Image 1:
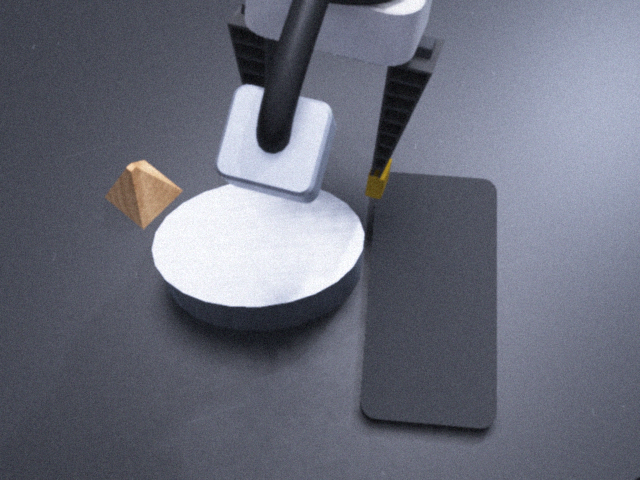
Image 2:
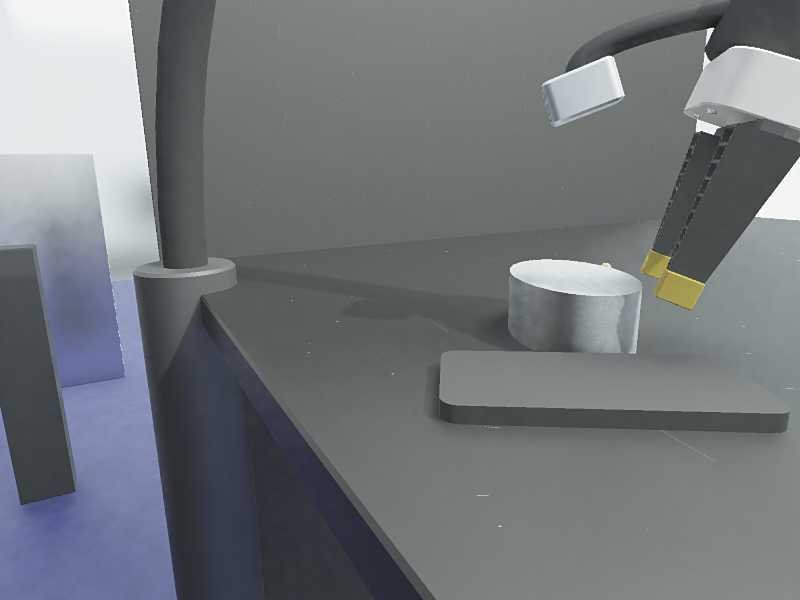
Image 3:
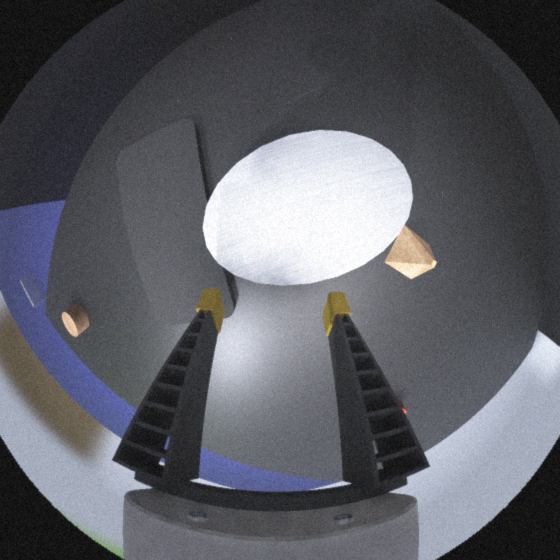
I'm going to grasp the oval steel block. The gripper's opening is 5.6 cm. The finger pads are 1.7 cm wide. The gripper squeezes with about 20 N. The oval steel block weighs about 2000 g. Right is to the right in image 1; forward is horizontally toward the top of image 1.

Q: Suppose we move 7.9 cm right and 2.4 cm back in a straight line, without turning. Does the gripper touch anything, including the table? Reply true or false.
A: false
